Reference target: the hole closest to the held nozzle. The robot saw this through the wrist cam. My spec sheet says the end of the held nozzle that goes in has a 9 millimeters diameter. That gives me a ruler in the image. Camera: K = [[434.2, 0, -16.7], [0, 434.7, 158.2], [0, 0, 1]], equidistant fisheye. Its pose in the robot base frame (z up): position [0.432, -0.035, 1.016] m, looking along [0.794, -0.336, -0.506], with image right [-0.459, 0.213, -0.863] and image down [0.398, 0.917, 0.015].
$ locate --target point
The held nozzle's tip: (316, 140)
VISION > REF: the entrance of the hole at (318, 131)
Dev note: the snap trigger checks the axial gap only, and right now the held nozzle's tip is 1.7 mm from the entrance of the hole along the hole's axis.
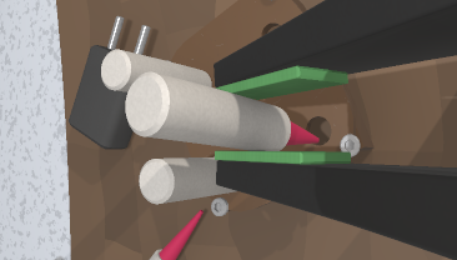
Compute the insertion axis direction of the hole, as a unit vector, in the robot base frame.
[0.00, 0.00, -1.00]
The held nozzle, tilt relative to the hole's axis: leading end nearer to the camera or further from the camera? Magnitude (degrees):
nearer, 9 degrees
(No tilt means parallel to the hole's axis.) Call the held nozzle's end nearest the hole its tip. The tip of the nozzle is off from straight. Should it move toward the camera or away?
away
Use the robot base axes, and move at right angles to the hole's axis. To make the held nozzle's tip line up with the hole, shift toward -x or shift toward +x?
-x
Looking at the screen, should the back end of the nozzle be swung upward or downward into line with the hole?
downward
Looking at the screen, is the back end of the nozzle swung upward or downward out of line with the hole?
upward
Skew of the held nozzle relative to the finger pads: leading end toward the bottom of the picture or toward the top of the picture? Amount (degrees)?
down, 4 degrees
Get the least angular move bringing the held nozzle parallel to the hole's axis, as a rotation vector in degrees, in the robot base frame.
[-7, -6, 0]
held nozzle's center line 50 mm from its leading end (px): (234, 121)
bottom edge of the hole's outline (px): (317, 145)
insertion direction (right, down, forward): [0.86, -0.01, 0.51]
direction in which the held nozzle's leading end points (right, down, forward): [0.93, 0.06, 0.37]
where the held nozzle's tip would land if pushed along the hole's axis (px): (318, 140)
